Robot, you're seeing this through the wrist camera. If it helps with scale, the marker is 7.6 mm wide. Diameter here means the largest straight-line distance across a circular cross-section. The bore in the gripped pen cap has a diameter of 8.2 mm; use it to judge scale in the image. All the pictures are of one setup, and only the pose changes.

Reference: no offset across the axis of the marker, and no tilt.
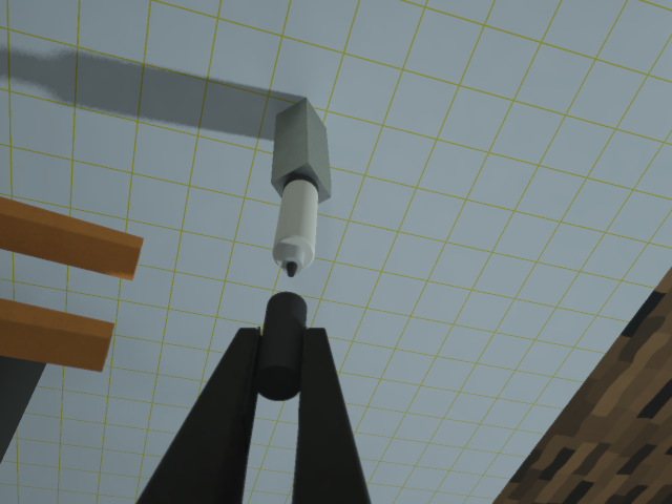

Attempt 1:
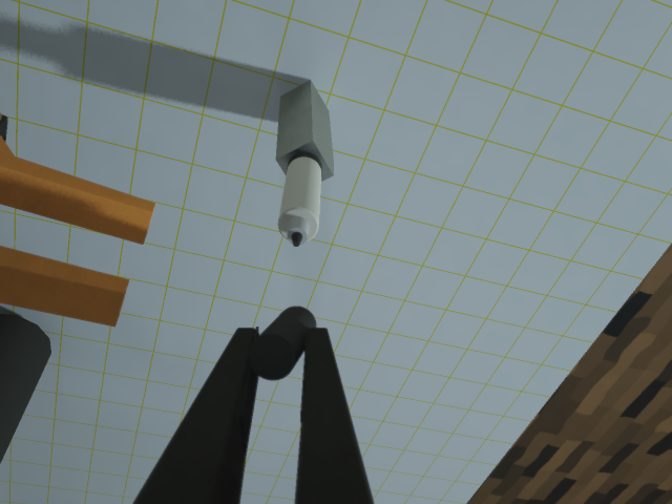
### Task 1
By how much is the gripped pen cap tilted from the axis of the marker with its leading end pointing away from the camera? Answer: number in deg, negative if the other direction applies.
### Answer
+23
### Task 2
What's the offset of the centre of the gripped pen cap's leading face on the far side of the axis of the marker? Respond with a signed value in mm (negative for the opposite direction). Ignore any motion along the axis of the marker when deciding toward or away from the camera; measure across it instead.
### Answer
+10.5
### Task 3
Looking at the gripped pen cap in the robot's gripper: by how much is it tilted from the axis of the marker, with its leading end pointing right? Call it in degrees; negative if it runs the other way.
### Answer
+10

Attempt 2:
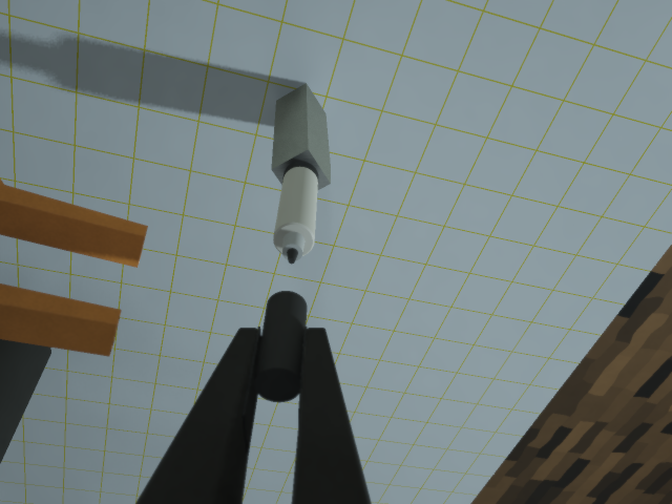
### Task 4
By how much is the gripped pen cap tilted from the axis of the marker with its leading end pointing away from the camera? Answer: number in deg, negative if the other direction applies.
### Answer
0
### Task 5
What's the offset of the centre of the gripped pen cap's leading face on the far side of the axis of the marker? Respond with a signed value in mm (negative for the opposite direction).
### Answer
-0.1
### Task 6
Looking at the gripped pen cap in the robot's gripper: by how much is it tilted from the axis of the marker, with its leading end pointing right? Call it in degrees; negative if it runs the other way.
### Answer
0

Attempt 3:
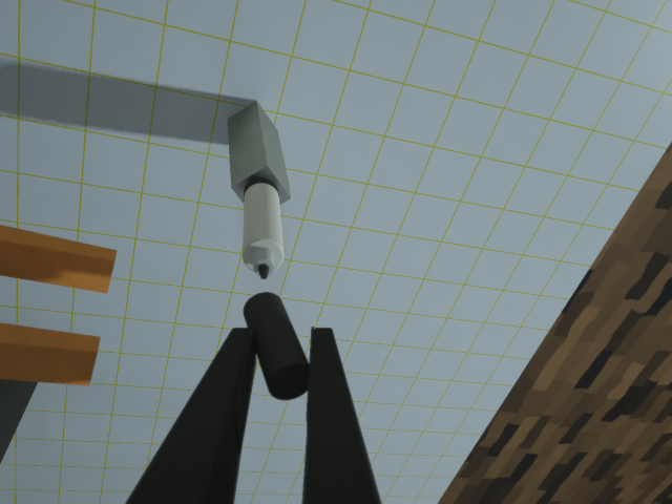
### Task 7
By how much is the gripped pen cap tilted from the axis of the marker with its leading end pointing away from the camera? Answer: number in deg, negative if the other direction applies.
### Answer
0
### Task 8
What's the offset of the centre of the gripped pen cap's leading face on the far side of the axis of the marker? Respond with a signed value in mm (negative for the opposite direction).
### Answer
-4.1
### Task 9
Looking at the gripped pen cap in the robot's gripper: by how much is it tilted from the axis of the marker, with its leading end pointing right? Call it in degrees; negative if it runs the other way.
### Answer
-12

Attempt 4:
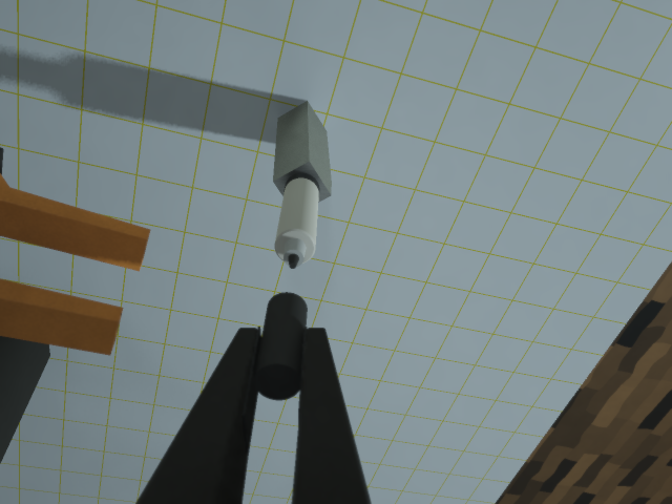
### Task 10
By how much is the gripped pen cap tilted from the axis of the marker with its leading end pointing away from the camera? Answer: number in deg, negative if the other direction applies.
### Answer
0
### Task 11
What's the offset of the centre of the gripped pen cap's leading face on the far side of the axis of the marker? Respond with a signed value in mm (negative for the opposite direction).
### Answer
0.0
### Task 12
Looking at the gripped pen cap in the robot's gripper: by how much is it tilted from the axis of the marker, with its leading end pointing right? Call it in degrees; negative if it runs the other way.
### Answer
0

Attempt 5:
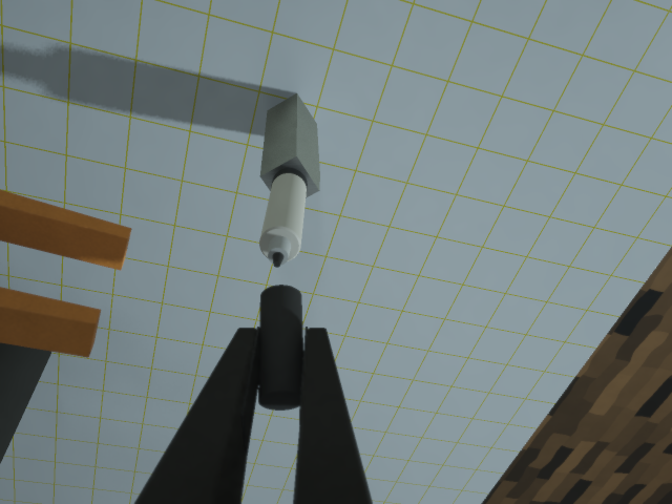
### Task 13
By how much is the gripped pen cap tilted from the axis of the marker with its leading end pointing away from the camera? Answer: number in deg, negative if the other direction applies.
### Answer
-21
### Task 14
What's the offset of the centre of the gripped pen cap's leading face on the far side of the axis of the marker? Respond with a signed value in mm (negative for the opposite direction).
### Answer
-5.1
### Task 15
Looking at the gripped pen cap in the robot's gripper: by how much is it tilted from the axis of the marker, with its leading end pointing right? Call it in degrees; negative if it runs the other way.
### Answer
-7

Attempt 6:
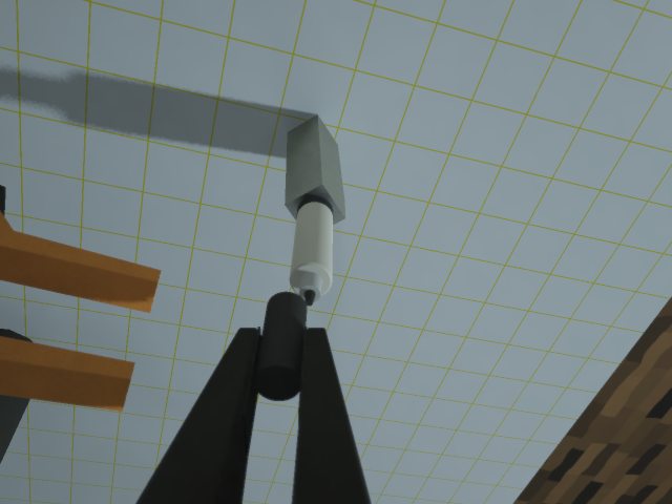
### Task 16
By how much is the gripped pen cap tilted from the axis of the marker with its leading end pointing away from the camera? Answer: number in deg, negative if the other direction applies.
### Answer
0
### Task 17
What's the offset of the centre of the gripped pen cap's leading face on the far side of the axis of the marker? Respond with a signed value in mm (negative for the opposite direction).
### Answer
-6.0
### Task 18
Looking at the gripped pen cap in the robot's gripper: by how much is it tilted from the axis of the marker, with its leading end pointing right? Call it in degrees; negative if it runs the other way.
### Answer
0

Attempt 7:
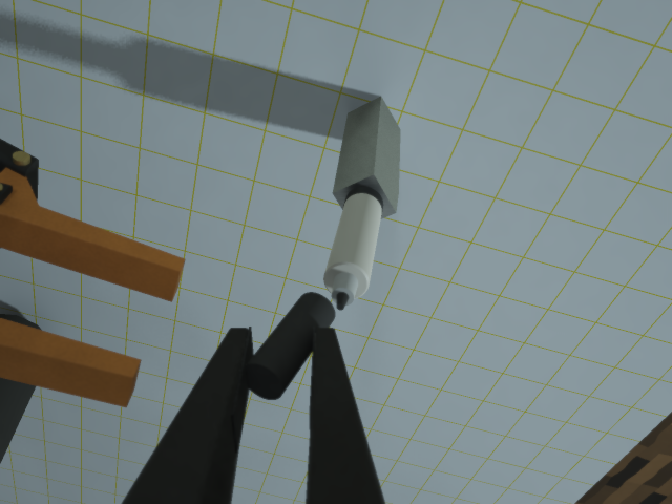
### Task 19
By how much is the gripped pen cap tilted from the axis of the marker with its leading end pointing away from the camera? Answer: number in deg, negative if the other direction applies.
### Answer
-4
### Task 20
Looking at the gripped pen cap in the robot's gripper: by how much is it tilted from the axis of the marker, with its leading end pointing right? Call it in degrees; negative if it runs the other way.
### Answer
+15
